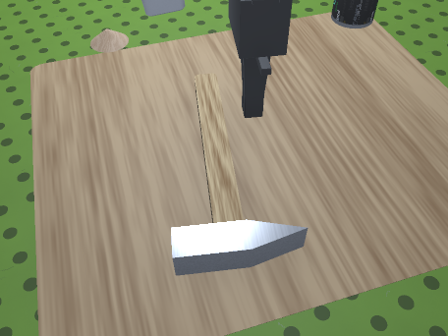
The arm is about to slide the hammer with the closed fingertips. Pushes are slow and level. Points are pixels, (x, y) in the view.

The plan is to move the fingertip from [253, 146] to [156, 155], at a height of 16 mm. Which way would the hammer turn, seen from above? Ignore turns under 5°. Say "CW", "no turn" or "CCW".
CCW
